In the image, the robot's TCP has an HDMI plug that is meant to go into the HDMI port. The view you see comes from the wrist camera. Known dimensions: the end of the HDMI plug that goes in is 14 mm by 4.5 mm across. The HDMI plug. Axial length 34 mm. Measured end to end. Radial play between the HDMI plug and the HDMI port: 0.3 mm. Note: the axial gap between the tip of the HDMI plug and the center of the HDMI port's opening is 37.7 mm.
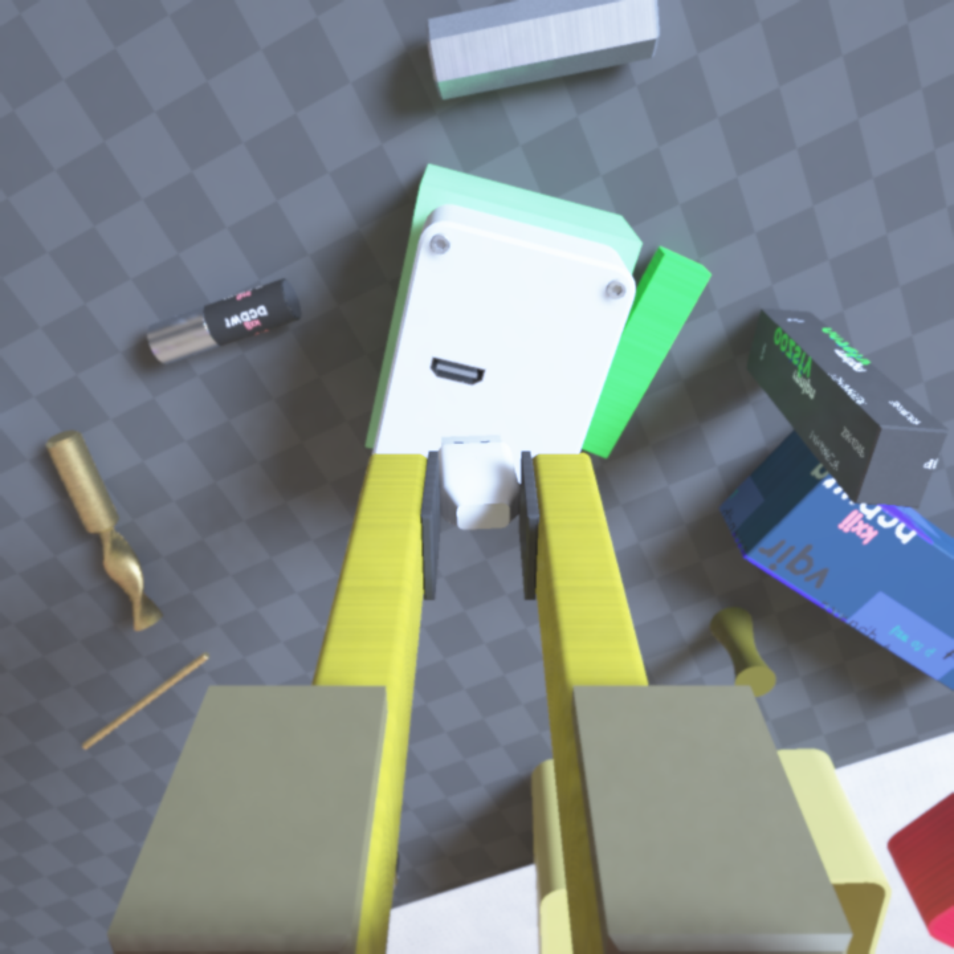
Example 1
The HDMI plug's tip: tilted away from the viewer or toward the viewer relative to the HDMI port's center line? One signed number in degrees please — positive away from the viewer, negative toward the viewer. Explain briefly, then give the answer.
Tip at (470, 443)
30 mm back along its center line: (481, 505)
If it were straight, that would be at (469, 508)
The difference has a component of 2.5 px toward the viewer
At about 4.19 px/mm, that's 2.5 / 4.19 = 0.6 mm
Its rear end leans asin(0.6 / 30) = 1° that way, so its tip points away from the viewer
Answer: +1
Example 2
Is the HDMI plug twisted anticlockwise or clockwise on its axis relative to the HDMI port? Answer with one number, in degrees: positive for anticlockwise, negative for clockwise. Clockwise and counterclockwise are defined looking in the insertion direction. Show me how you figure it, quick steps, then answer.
Across its tip, its midline runs from (441, 444) to (499, 442)
Matched to the HDMI port, that would run from (441, 438) to (498, 449)
So it's rolled about 14° anticlockwise
Answer: +14
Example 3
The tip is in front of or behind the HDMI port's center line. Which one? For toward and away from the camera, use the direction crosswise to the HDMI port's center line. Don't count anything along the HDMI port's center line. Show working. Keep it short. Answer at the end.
Tip at (470, 443), HDMI port at (456, 372)
Gap along the axis ≈ 37.7 mm
Pushed straight in, it lands at (471, 383)
Its miss has a component of 10.8 px away from the viewer
Scale that way ≈ 3.38 px/mm
Offset = 10.8 / 3.38 = 3.2 mm
Answer: behind
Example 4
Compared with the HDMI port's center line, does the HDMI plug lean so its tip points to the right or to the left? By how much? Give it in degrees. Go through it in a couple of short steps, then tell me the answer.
Tip at (470, 443)
30 mm back along its center line: (481, 505)
If it were straight, that would be at (469, 508)
The difference has a component of 12.4 px to the right
At about 4.87 px/mm, that's 12.4 / 4.87 = 2.5 mm
Its rear end leans asin(2.5 / 30) = 5° that way, so its tip points to the left
Answer: left, 5°
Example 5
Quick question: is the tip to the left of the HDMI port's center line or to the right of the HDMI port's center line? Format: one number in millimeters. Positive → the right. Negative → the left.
+4.3
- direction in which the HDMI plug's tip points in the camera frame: [-0.09, -0.46, 0.88]
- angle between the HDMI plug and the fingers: 5°
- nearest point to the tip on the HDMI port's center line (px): (453, 430)
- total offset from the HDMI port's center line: 5.3 mm
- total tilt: 5°
